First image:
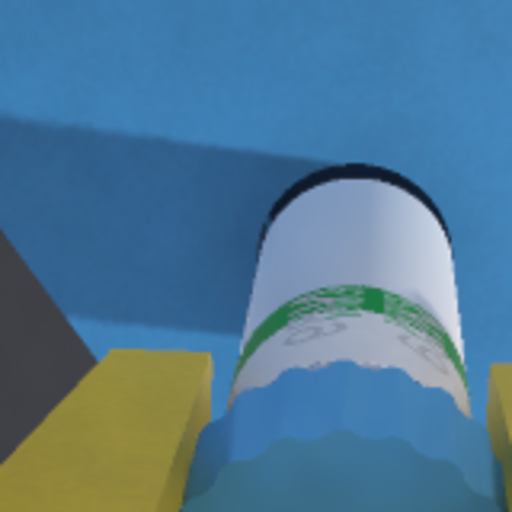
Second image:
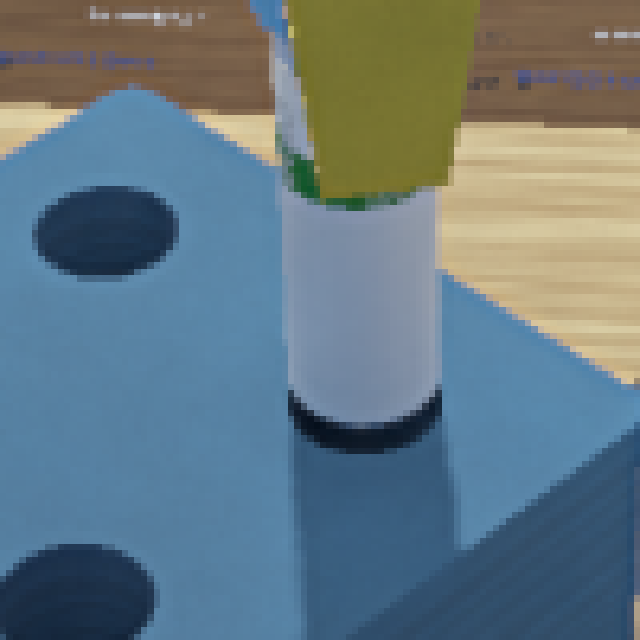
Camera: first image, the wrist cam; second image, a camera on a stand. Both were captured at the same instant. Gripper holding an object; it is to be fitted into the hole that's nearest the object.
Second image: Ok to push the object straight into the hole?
Yes. It's lined up and straight, so guide it straight in.
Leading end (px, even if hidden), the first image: (356, 268)
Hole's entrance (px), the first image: (354, 258)
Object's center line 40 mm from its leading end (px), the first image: (347, 458)
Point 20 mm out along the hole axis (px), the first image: (351, 336)
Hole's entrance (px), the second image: (365, 401)
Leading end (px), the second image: (364, 379)
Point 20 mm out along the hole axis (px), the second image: (361, 256)
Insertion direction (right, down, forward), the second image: [0.03, 0.73, 0.68]
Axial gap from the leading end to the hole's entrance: 3.0 mm
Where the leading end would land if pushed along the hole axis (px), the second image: (364, 400)
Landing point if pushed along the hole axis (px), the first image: (356, 258)
